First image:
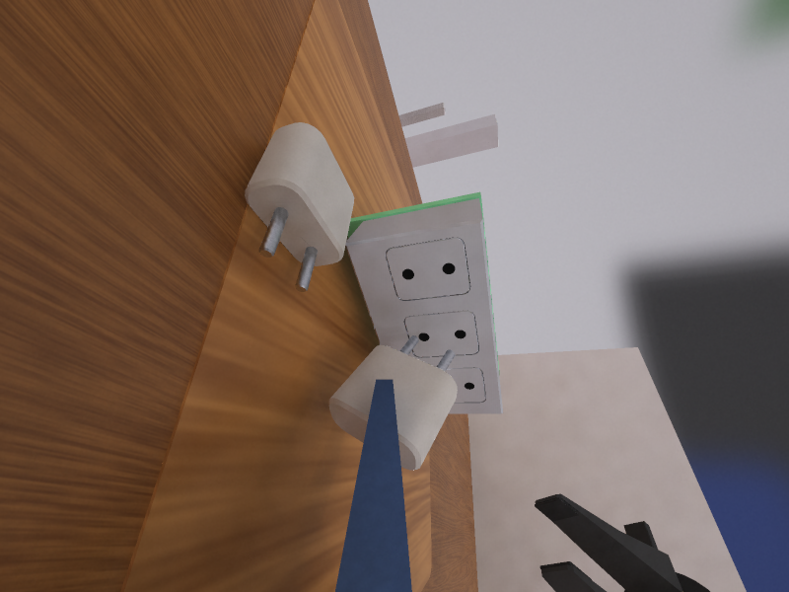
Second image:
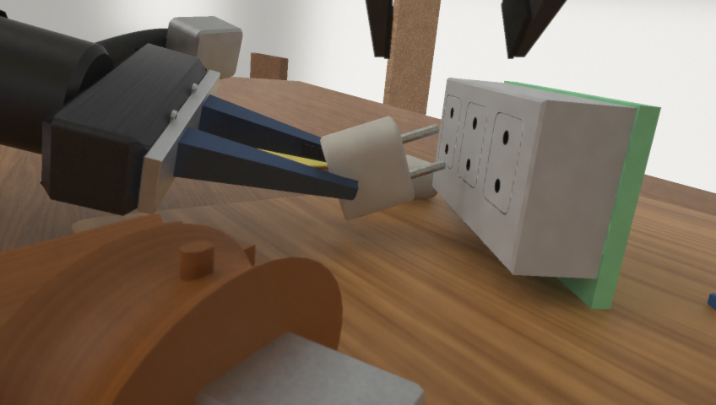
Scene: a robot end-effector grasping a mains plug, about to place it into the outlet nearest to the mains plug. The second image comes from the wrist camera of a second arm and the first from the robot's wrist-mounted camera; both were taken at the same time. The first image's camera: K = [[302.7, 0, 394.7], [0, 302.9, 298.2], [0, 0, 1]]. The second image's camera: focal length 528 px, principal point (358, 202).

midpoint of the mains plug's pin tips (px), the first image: (432, 345)
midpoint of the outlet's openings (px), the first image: (441, 335)
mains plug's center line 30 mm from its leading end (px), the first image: (400, 391)
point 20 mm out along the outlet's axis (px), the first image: (439, 362)
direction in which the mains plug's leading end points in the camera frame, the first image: [0.53, -0.53, 0.66]
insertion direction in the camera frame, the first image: [0.18, -0.53, 0.83]
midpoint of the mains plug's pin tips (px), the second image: (441, 146)
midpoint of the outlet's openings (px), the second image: (471, 144)
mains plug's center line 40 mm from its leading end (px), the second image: (358, 172)
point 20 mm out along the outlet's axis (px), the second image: (428, 140)
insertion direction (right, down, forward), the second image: [0.99, 0.06, 0.12]
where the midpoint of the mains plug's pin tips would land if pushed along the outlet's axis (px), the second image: (467, 148)
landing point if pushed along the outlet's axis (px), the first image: (434, 329)
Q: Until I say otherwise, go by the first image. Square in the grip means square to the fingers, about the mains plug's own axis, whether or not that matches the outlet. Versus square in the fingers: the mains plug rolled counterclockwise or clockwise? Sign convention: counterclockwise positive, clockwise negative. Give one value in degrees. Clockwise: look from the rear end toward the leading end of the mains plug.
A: -2
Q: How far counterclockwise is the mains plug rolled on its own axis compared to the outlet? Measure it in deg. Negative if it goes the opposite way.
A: -14
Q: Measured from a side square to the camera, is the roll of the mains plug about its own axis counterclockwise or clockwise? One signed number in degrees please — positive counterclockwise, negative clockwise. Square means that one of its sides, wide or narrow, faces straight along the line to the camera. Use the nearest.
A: 21
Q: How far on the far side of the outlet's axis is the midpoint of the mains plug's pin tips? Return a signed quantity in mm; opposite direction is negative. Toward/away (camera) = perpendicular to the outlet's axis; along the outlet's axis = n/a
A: -4
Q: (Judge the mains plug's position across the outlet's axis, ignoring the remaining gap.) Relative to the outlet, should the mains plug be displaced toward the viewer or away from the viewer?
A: Away from the viewer
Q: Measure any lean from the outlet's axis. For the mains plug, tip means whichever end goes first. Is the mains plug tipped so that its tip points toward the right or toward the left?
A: Its tip points toward the right.
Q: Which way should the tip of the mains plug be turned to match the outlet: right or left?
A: Left
